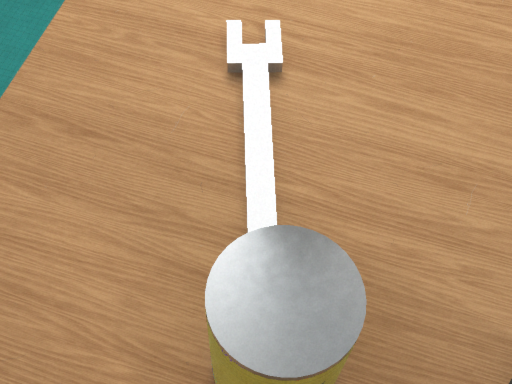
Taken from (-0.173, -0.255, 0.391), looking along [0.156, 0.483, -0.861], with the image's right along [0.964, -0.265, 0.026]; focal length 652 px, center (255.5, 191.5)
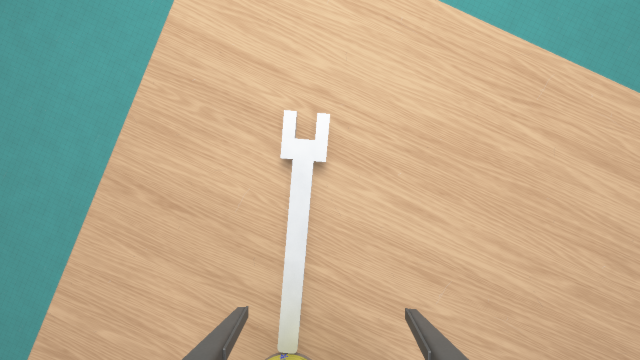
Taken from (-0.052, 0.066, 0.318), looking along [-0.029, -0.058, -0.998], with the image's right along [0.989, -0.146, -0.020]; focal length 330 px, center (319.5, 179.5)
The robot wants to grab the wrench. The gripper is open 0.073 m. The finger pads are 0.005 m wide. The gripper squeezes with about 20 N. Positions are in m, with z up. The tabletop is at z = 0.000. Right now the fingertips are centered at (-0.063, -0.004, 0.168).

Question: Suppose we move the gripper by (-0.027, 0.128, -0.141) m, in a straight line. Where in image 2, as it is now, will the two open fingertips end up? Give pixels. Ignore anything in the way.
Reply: (233, 100) and (316, 99)

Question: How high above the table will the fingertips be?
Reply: 0.027 m

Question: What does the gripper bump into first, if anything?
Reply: Nothing

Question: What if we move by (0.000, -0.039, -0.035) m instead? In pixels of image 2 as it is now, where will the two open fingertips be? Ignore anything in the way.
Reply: (273, 349) and (399, 350)

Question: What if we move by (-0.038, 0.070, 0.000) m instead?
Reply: (142, 176) and (300, 176)
